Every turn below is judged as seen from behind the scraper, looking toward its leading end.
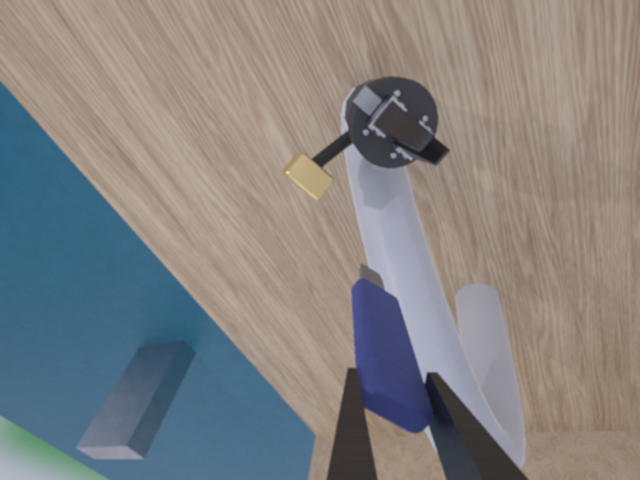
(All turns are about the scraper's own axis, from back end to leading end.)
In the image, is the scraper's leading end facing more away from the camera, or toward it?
Away

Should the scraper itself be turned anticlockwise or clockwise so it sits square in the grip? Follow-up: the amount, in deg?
Anticlockwise, 28°

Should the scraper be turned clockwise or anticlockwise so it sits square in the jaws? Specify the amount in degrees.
Anticlockwise, 28°
